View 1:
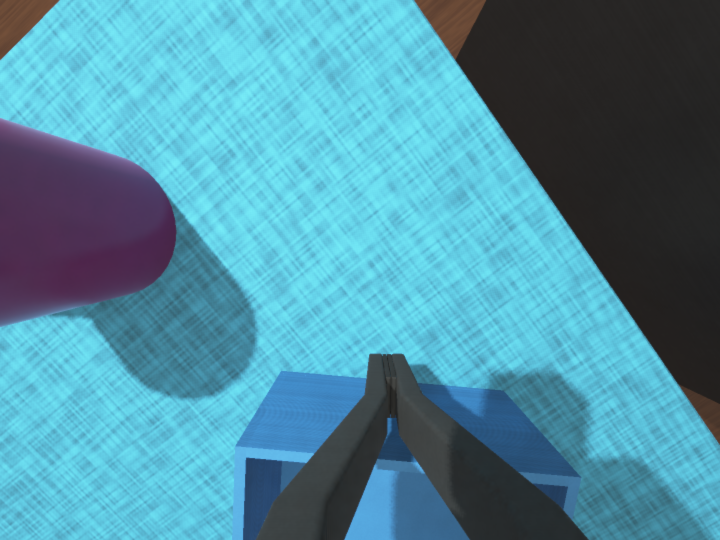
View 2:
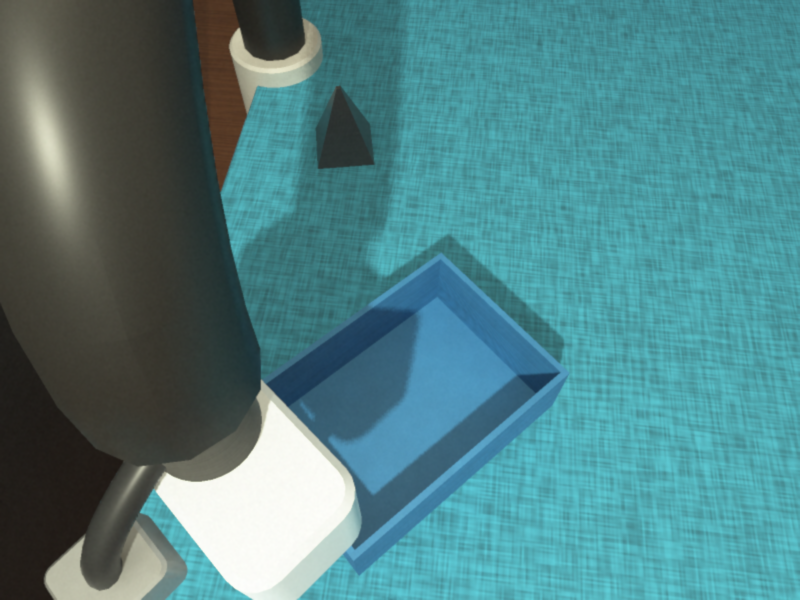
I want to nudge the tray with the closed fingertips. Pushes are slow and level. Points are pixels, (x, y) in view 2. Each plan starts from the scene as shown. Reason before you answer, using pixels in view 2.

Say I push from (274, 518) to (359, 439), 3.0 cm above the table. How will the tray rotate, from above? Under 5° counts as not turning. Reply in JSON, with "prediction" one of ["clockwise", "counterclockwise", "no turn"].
Center of mass: (402, 407)
Looking along the push, its line passes 0.1 cm left of the center of mass.
That leaves almost no lever to turn it.
Answer: {"prediction": "no turn"}

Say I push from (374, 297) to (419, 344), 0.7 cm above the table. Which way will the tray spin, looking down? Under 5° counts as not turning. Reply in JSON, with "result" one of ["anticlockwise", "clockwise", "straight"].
Center of mass: (402, 407)
Looking along the push, its line passes 4.4 cm left of the center of mass.
Pushing on the left turns it clockwise.
Answer: {"result": "clockwise"}

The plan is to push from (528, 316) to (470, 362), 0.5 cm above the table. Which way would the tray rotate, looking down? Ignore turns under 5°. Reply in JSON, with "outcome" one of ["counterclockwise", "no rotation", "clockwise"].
Center of mass: (402, 407)
Looking along the push, its line passes 0.1 cm left of the center of mass.
That leaves almost no lever to turn it.
Answer: {"outcome": "no rotation"}
